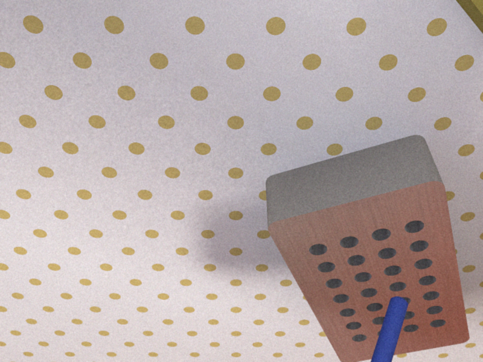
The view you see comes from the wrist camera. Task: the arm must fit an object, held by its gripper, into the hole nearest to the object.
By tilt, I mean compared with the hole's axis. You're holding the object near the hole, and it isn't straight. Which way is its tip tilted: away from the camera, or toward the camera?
toward
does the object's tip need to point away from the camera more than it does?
yes
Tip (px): (400, 299)
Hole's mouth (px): (381, 234)
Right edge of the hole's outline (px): (390, 232)
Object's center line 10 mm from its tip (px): (388, 337)
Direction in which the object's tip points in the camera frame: [0.42, -0.76, 0.50]
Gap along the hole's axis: 20.2 mm
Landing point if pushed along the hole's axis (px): (383, 234)
